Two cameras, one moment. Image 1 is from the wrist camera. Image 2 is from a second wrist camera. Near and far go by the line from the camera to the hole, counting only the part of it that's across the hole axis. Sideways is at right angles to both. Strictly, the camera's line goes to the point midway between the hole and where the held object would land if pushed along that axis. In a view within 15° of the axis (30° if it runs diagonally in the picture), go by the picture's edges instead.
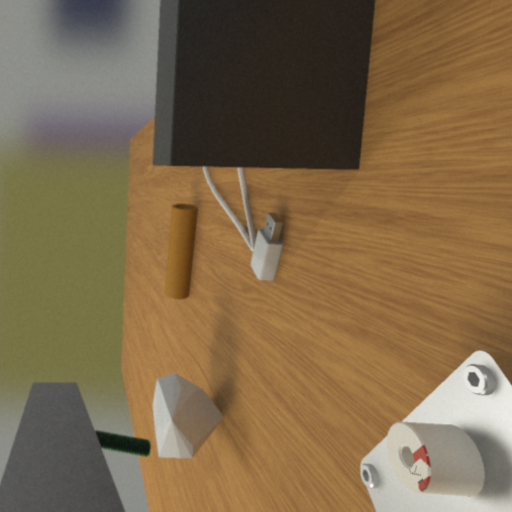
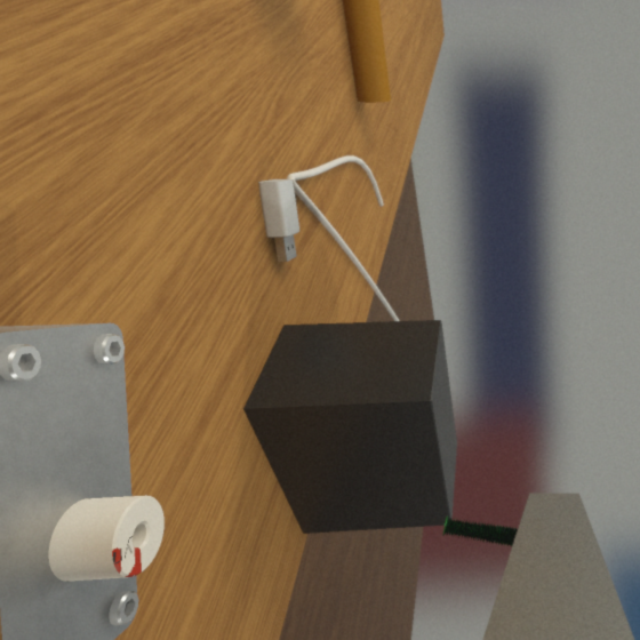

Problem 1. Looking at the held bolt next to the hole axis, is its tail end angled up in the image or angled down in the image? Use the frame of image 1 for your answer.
Up

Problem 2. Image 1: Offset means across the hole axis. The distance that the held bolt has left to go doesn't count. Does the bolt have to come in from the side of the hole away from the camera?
No

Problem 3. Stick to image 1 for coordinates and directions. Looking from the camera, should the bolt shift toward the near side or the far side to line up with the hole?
Far side

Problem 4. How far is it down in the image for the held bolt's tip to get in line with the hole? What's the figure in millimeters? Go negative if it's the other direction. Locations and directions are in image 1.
-1.9

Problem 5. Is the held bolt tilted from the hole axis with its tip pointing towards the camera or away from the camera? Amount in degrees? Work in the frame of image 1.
12° away

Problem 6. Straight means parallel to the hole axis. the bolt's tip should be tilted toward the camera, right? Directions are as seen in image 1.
yes

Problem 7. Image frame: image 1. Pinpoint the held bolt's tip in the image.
[148, 448]

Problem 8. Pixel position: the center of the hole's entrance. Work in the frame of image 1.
[406, 456]

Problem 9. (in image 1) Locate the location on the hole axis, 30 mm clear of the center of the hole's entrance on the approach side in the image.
[274, 447]

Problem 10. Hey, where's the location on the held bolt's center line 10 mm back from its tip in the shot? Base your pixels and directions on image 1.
[108, 441]

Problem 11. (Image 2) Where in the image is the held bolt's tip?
[444, 526]

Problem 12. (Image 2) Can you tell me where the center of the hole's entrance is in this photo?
[141, 535]

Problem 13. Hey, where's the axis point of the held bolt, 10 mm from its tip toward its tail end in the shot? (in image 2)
[492, 533]

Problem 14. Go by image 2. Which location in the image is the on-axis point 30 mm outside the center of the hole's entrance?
[295, 526]

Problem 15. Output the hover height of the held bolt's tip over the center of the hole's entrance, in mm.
60.4

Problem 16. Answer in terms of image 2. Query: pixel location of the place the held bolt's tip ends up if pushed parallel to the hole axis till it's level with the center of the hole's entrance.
[133, 544]

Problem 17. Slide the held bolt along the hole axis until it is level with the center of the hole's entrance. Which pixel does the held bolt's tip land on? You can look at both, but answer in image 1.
[412, 465]

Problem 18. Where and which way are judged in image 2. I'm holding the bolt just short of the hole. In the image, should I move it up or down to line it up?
up

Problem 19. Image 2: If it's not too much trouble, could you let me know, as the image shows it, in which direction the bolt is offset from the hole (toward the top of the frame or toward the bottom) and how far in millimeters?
Toward the bottom of the frame, 1.6 mm

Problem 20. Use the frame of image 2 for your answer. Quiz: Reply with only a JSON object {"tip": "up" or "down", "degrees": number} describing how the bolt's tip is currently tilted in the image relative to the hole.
{"tip": "up", "degrees": 12}

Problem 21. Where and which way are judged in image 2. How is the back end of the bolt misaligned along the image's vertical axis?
Tilted down

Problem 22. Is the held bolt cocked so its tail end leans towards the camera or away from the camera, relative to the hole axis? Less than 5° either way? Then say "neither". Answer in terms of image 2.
Away
